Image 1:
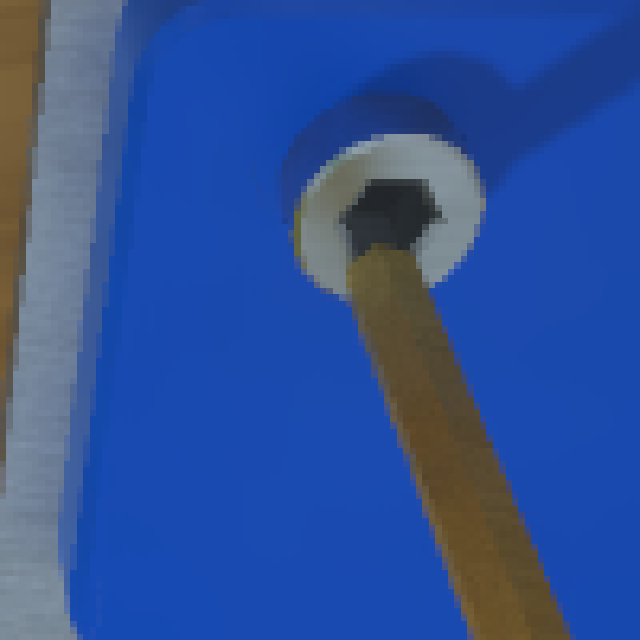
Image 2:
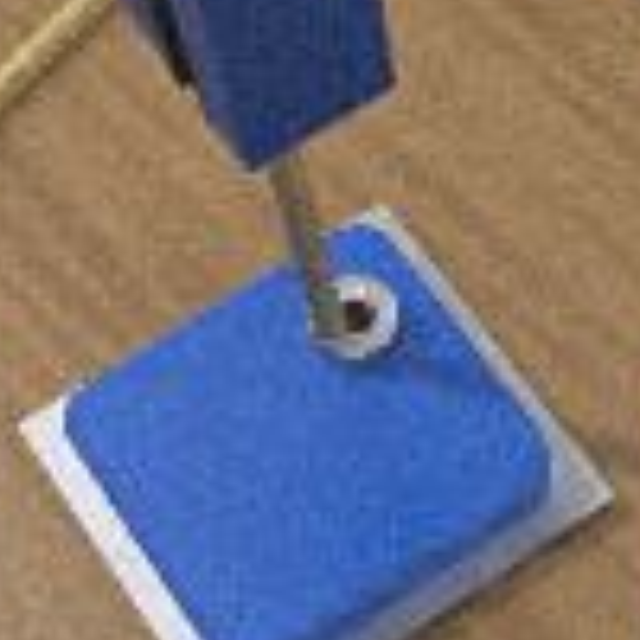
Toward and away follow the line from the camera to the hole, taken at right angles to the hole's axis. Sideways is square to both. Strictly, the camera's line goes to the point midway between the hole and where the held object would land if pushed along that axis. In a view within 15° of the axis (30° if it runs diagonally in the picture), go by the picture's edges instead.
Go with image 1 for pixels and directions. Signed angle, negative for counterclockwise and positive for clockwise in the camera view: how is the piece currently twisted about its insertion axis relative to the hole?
15°
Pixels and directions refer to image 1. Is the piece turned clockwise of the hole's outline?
Yes.
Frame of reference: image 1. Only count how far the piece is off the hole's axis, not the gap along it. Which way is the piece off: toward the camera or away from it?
Away from the camera, 3.1 mm.
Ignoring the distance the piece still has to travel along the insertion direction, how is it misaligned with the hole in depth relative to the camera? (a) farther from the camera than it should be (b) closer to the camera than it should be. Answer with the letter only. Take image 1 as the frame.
a
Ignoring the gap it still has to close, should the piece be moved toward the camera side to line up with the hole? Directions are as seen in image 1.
Yes
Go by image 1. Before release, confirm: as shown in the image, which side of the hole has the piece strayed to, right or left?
Left
